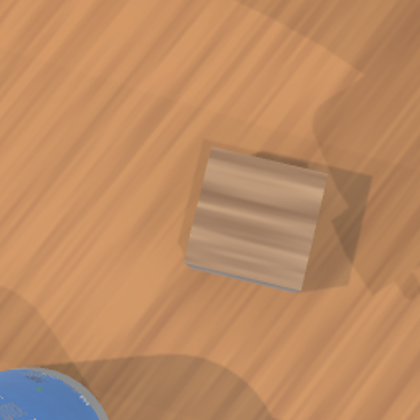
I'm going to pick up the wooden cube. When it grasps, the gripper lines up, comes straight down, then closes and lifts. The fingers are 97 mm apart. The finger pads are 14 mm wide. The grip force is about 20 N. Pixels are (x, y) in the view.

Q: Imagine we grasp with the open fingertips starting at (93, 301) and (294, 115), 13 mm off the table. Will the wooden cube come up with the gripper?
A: No.
